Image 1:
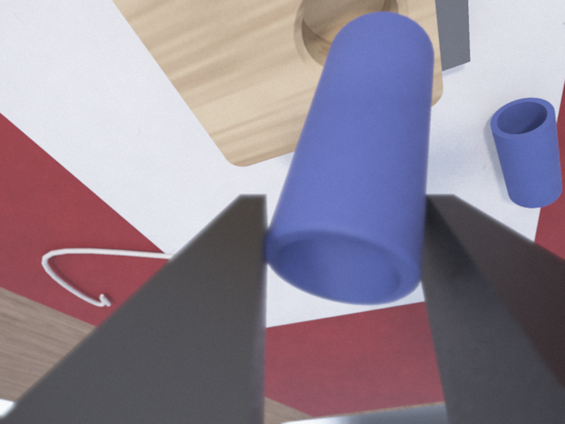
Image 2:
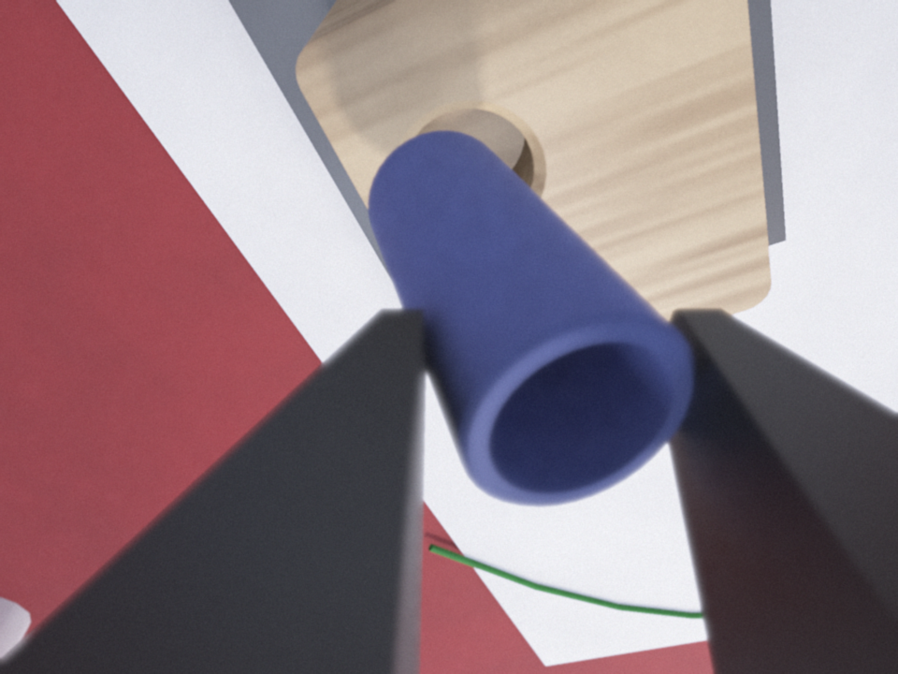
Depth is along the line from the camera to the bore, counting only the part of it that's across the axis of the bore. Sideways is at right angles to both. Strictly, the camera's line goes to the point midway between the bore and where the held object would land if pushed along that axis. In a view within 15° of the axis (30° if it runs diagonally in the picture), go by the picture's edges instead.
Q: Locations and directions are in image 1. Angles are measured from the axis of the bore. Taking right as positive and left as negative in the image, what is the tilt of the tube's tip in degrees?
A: 16°
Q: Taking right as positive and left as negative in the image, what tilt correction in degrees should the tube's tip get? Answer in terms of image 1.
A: -16°
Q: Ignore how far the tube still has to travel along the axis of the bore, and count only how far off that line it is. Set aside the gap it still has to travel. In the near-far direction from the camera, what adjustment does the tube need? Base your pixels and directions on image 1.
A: Move it nearer the camera.
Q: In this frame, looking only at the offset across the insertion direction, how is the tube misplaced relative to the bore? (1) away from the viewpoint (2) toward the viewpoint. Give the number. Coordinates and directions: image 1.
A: 1
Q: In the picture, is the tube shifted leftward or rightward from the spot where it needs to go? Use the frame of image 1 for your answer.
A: It's shifted rightward.
